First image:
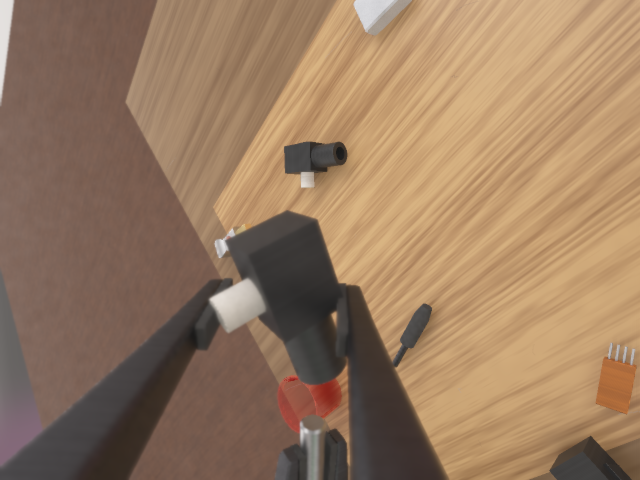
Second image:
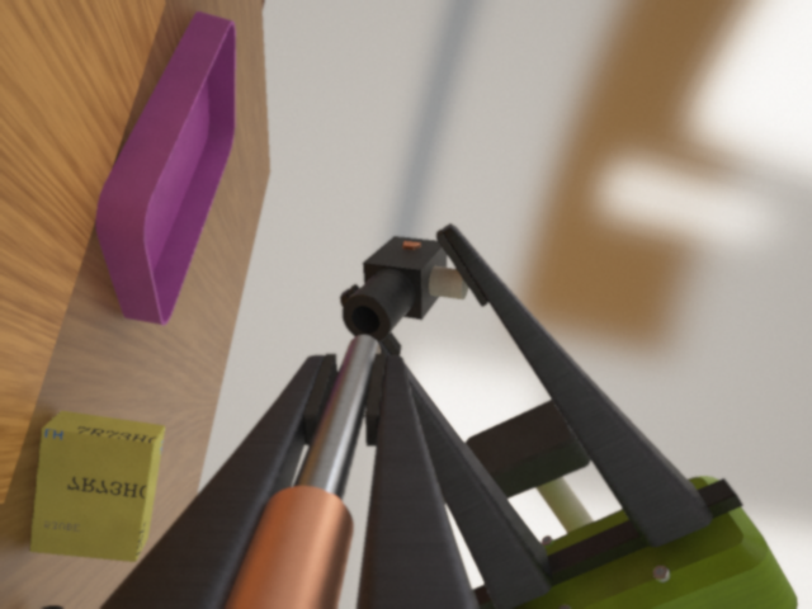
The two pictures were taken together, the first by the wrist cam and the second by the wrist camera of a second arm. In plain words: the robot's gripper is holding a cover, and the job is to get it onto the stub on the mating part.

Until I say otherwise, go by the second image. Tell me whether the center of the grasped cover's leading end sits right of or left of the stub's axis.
Left
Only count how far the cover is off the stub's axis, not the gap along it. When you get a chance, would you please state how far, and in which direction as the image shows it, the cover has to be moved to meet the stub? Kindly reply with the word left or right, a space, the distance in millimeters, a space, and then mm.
right 2 mm
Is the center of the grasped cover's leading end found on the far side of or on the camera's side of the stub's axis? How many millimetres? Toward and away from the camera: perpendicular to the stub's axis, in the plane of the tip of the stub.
1 mm to the far side
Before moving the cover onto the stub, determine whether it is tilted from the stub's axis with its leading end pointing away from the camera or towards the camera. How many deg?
12 degrees away
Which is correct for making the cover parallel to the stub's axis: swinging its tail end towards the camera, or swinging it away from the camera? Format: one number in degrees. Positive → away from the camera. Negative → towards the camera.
+12
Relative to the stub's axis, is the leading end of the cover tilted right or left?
Left
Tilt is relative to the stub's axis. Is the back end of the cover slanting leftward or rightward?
It slants rightward.
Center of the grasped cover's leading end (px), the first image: (322, 366)
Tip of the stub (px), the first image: (313, 422)
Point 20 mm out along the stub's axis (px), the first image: (314, 364)
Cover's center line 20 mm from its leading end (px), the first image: (299, 307)
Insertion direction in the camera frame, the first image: [-0.03, 0.94, 0.34]
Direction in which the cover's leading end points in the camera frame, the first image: [0.30, 0.88, 0.38]
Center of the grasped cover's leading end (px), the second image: (365, 319)
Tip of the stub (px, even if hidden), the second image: (364, 349)
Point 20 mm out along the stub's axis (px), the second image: (374, 317)
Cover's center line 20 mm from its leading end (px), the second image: (394, 289)
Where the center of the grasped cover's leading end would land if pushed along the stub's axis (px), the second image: (354, 350)
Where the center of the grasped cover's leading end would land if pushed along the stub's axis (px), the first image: (320, 420)
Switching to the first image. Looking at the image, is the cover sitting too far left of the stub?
No
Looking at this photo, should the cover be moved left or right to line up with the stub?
It should be moved left.
